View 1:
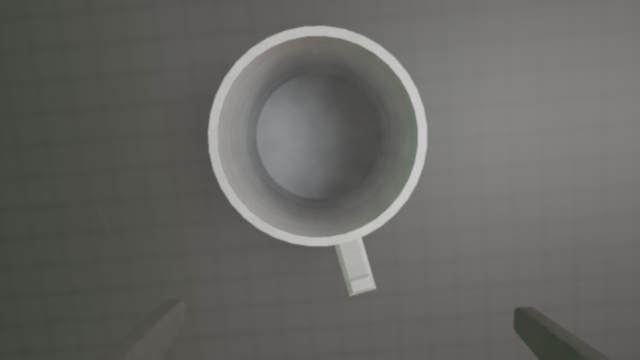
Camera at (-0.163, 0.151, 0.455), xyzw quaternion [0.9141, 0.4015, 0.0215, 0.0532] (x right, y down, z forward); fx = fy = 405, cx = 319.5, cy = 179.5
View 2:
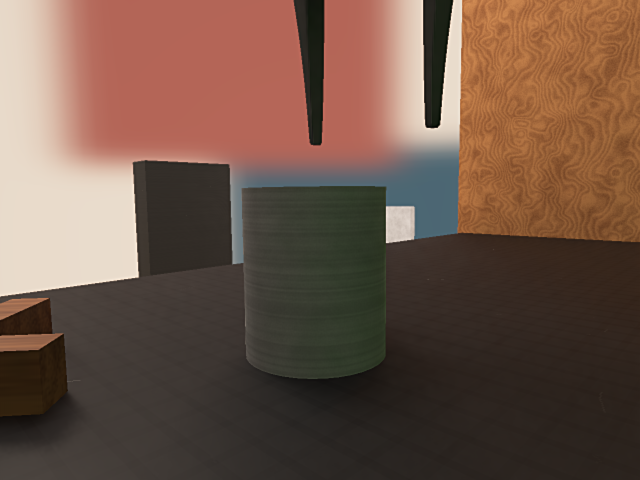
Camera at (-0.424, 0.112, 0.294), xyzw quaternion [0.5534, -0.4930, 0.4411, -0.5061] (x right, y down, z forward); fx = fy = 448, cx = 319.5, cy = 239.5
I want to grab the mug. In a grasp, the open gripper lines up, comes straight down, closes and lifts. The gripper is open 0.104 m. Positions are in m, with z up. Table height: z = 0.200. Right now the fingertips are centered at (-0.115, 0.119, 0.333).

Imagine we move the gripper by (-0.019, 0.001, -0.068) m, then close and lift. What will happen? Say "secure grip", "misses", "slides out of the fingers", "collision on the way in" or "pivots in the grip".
secure grip

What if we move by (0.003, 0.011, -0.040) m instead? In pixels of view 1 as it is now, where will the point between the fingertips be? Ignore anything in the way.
(368, 259)

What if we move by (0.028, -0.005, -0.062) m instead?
(372, 303)
